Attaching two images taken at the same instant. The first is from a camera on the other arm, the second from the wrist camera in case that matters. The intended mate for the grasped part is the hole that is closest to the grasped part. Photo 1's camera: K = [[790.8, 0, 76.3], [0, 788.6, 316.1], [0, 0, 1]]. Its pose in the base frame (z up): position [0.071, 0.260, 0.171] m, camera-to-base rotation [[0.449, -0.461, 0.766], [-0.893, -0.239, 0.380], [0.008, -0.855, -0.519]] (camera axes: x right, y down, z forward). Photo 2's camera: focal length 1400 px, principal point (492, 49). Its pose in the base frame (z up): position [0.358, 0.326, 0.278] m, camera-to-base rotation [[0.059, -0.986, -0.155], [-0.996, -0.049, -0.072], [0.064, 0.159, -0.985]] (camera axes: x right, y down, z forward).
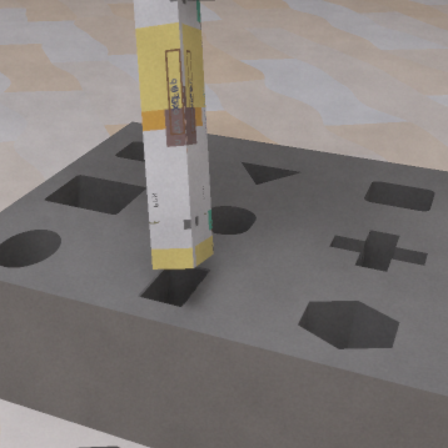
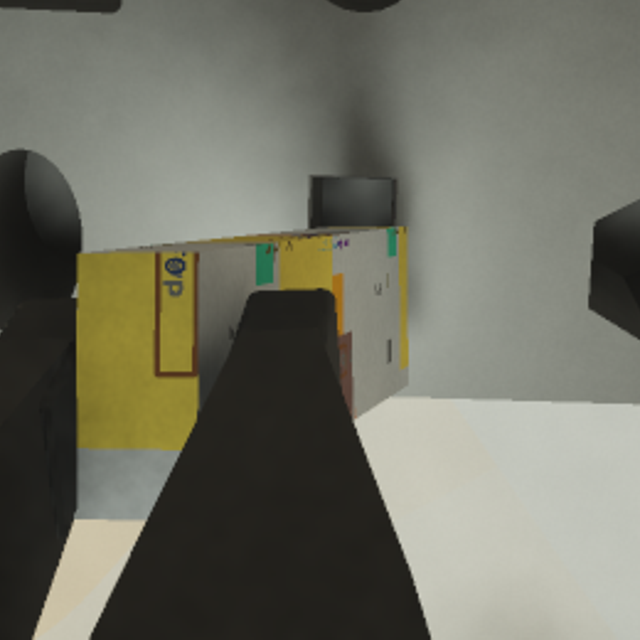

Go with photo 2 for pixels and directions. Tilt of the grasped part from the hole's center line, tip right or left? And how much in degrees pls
14° right

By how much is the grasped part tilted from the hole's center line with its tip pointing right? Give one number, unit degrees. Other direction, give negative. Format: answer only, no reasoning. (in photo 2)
14

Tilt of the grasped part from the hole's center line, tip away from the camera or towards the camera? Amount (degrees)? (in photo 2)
14° away

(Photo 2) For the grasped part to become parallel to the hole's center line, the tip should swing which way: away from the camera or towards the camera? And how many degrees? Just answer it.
14° towards

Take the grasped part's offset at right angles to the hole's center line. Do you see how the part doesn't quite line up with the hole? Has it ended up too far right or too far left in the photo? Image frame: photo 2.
It's ended up too far right.

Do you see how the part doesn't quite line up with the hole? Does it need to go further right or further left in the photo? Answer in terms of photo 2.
It needs to go further left.

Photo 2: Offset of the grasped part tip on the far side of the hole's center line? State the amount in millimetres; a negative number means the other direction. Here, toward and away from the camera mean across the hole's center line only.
5

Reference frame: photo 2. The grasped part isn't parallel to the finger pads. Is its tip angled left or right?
right

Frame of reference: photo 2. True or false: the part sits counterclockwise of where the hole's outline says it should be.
True.
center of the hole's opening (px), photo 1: (175, 282)
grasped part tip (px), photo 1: (184, 261)
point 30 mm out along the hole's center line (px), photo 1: (182, 195)
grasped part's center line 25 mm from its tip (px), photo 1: (179, 179)
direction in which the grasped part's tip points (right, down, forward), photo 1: [0.09, 0.97, 0.22]
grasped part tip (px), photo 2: (370, 305)
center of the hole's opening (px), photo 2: (350, 255)
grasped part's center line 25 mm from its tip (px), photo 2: (328, 319)
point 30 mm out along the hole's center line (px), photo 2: (342, 317)
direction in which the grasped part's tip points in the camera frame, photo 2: [0.16, 0.10, 0.98]
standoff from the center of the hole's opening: 11 mm
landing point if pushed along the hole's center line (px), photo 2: (371, 283)
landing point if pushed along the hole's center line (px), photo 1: (181, 291)
